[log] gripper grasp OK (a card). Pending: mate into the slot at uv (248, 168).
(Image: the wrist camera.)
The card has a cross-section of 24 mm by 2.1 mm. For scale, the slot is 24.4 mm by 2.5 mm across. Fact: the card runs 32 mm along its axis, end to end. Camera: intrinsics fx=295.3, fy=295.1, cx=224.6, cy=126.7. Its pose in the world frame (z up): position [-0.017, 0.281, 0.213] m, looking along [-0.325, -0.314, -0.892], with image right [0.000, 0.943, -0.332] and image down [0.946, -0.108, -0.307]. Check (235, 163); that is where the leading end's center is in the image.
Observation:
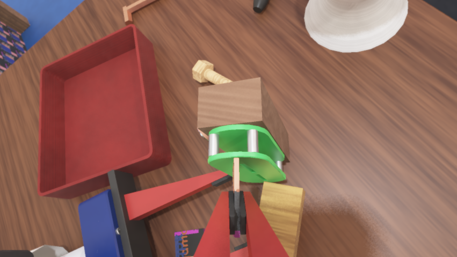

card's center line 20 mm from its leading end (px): (235, 208)
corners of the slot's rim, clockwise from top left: (239, 164), (244, 163), (256, 172), (252, 172)
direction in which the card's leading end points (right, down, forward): [0.00, -0.95, 0.33]
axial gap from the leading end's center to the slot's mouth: 1.3 mm
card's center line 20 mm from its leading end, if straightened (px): (235, 208)
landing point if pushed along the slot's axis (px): (235, 160)

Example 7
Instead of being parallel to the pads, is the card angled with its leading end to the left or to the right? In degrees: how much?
0°

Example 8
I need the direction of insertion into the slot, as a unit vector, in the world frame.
[-1.00, 0.00, 0.00]

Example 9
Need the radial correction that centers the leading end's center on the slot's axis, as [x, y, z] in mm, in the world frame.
[0.0, 0.8, -20.3]

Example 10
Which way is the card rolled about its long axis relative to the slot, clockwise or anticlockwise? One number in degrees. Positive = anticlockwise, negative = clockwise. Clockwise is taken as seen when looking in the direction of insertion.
-19

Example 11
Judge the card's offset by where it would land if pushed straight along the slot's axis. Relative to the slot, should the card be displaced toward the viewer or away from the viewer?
Away from the viewer

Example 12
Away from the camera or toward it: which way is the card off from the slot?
toward

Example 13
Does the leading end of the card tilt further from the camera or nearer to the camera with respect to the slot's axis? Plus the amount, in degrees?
0°

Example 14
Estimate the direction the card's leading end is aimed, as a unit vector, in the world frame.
[-1.00, 0.00, 0.00]

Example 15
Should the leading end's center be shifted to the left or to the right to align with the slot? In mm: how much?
6.4 mm right

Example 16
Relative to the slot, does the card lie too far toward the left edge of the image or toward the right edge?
It lies too far toward the left edge.

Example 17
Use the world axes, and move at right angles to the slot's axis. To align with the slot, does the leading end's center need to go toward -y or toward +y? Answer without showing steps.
+y
